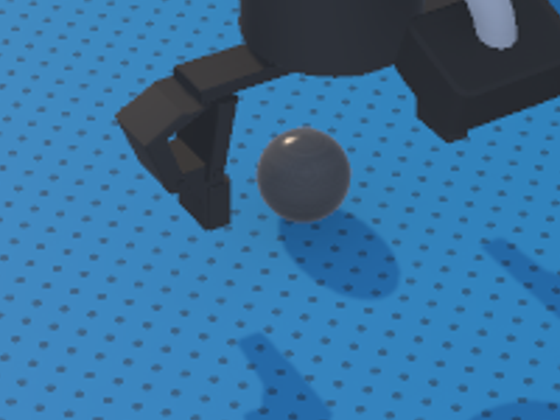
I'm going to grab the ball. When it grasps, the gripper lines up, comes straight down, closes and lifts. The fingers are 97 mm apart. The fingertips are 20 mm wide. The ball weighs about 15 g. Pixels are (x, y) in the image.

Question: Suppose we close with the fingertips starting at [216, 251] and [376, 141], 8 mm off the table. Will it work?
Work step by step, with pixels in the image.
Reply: Way in: clear.
The fingers overlap it by 29 mm from their tips.
Width at the pads: 36 mm
Once gripped, the pads press on it head-on.
Weight: about 15 g
Center of mass: [303, 175], 2 mm horizontally from the middle of where it's gripped
The pads can hold that.
Answer: Yes
